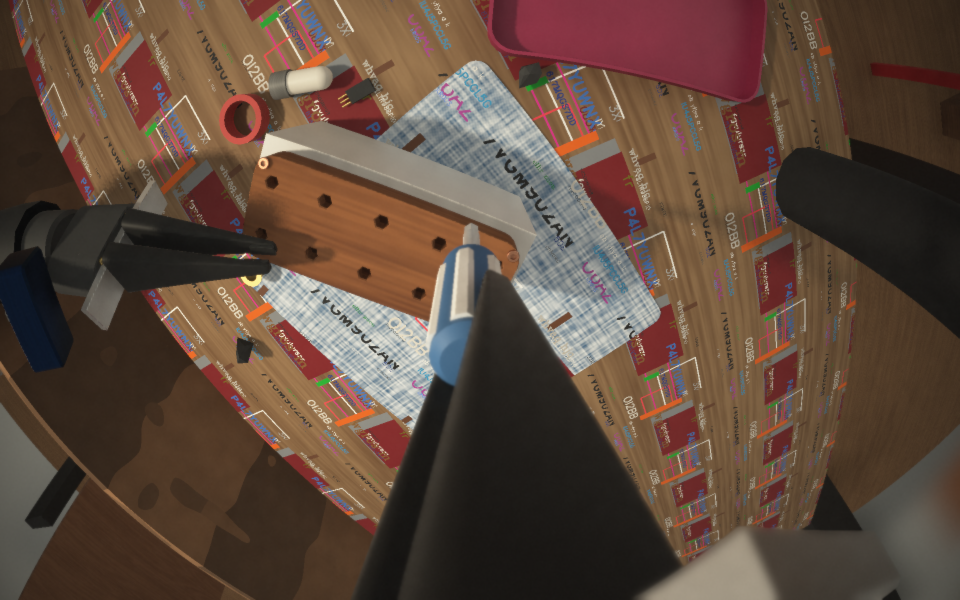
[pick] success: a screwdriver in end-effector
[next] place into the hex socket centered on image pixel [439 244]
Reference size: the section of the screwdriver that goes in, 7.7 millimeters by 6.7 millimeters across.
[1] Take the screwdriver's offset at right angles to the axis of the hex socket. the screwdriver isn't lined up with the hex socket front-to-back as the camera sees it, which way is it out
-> forward, toward the camera
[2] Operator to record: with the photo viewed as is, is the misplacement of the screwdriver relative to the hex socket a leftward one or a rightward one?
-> Rightward
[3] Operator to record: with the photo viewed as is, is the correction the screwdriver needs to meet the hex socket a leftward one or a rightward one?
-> Leftward
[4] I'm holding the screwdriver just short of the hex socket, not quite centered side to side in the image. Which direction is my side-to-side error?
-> Rightward.
